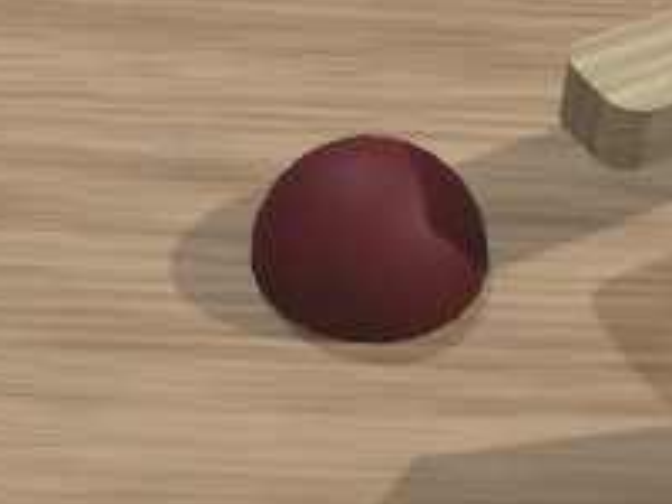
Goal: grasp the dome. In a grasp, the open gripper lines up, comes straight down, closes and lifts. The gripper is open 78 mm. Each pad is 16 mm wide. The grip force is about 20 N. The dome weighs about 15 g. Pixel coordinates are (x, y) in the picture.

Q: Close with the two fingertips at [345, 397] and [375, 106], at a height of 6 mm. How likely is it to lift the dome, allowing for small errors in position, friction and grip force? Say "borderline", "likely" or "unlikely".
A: likely
